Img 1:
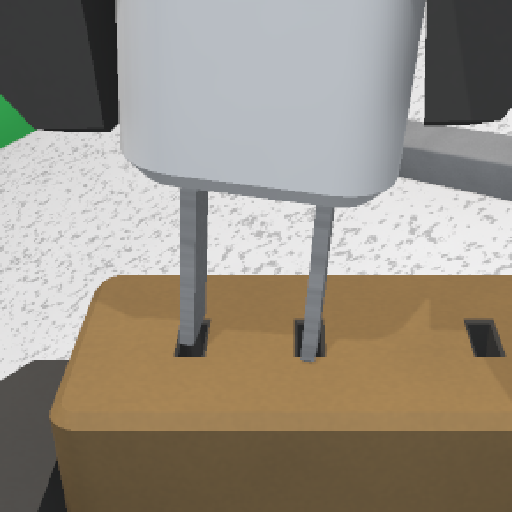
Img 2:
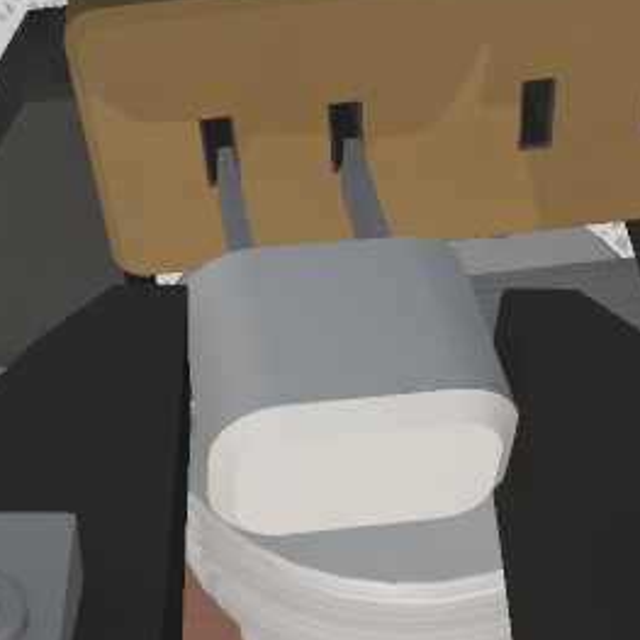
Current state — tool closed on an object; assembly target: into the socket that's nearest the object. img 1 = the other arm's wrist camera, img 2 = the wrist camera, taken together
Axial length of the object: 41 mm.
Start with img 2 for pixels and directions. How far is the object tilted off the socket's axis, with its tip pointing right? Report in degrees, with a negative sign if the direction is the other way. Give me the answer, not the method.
-4.7
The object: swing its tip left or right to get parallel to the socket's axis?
Right
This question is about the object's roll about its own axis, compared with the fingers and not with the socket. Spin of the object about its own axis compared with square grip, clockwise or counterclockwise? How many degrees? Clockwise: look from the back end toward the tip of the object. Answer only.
Clockwise, 0.3°
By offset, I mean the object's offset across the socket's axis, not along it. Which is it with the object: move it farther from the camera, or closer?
Move it closer to the camera, 2 mm.
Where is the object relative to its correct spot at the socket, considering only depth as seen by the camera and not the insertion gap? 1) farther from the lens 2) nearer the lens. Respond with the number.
1
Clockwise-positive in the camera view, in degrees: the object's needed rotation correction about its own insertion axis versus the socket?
-6.6°
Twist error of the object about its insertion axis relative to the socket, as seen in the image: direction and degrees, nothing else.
clockwise 6.6°
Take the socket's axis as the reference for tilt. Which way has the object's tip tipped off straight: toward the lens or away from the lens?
Toward the lens, by 2.9°.
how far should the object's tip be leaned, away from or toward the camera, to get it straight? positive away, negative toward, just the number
+2.9°
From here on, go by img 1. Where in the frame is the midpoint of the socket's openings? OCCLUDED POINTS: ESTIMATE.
[251, 337]
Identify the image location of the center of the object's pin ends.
[251, 339]
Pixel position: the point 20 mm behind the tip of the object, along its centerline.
[262, 159]
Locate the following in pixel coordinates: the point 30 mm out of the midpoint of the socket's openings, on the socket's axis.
[241, 47]
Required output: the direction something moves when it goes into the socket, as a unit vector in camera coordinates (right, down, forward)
[0.00, 0.81, 0.59]
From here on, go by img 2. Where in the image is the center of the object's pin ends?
[286, 166]
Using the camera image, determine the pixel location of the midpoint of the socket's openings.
[283, 144]
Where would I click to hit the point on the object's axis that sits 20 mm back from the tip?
[322, 302]
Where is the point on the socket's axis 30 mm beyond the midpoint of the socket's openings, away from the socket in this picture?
[309, 350]
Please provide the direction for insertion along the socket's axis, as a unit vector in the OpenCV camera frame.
[-0.06, -0.72, 0.69]
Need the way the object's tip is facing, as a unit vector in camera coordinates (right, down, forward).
[-0.15, -0.75, 0.65]
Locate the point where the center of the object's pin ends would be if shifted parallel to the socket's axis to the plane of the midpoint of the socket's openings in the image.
[286, 161]
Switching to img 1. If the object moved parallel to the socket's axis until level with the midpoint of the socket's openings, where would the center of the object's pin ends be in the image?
[251, 346]
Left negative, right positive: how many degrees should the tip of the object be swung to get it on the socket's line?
4.6°
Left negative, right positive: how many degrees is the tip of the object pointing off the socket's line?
-4.6°
